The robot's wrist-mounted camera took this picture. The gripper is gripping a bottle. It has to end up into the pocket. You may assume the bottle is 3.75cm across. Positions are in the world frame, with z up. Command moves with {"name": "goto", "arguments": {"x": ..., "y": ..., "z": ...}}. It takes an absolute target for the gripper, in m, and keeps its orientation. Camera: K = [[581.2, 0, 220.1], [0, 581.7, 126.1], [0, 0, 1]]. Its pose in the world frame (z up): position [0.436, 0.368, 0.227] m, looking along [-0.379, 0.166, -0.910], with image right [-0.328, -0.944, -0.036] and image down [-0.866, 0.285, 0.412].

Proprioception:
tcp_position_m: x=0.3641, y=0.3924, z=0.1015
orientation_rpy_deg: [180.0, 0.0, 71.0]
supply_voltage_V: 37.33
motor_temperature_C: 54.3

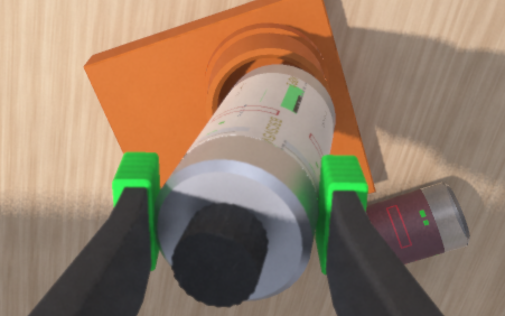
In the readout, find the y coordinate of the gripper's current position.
0.3924 m
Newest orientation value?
[180.0, 0.0, 71.0]
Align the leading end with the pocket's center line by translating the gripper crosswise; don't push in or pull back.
{"name": "goto", "arguments": {"x": 0.3600, "y": 0.3971, "z": 0.1015}}
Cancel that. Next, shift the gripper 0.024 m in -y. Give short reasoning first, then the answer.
Now at x=0.3641, y=0.3924, z=0.1015
Move by x=0.0000, y=-0.0240, z=0.0000
x: 0.3641 + 0.0000 = 0.3641
y: 0.3924 - 0.0240 = 0.3684
z: 0.1015 + 0.0000 = 0.1015
So: {"name": "goto", "arguments": {"x": 0.3641, "y": 0.3684, "z": 0.1015}}
